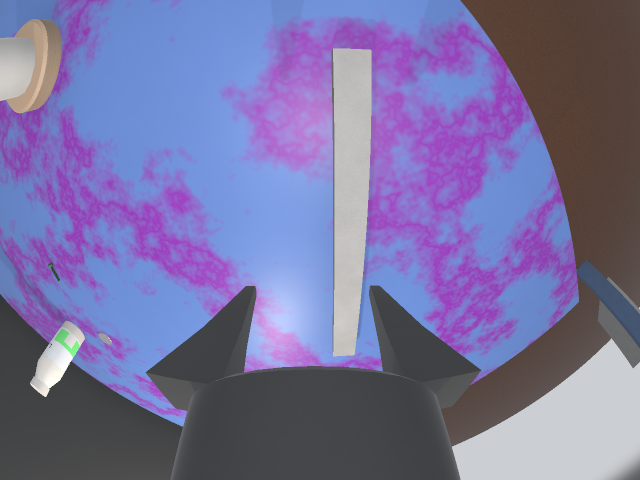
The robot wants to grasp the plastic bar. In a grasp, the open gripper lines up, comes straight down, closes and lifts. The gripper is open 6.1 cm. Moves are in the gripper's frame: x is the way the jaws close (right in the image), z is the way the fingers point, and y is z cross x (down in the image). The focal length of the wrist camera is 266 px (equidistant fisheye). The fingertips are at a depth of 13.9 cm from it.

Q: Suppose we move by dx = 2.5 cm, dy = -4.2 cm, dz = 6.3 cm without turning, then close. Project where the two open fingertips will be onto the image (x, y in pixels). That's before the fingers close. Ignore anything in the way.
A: [304, 178] and [393, 180]

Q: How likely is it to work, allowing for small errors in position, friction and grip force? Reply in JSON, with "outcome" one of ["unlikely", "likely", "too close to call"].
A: {"outcome": "likely"}
